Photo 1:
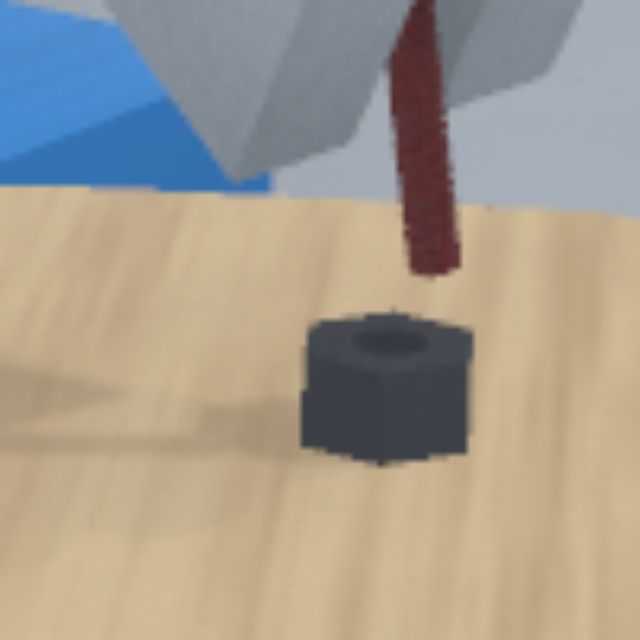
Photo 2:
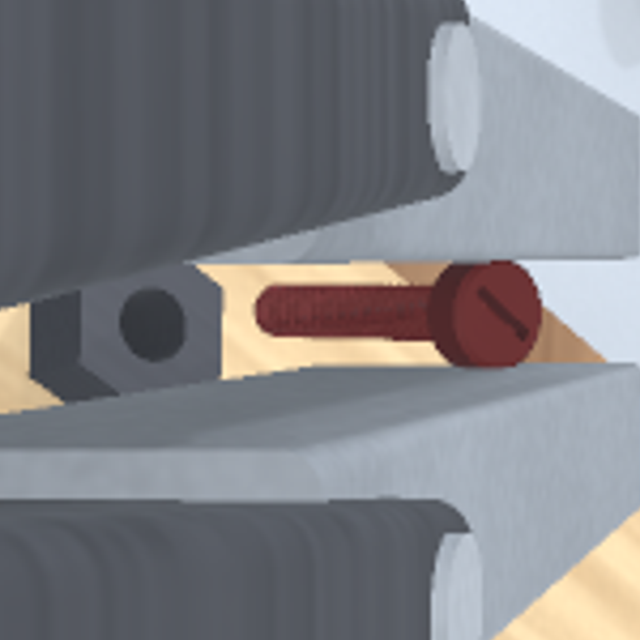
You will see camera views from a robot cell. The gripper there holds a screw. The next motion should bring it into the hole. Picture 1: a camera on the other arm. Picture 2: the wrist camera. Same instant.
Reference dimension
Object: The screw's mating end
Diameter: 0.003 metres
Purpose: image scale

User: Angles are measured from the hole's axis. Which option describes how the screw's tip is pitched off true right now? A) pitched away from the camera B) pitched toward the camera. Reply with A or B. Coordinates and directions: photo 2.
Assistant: A
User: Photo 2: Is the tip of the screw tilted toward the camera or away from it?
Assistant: away
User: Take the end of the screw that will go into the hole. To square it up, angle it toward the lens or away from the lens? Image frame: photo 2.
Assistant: Toward the lens
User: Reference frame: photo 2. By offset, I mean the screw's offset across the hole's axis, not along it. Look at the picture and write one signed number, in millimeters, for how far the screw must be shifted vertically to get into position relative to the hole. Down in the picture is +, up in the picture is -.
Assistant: -1.0 mm
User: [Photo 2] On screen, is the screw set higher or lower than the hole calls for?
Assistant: lower
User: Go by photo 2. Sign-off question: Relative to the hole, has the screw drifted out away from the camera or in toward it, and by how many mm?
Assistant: Out away from the camera, 4.1 mm
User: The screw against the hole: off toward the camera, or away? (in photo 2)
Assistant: away
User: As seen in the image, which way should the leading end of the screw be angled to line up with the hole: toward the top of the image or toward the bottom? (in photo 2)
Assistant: bottom
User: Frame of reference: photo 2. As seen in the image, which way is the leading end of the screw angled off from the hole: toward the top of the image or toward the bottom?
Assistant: top
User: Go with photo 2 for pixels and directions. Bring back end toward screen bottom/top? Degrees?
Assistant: Toward screen top, 9°
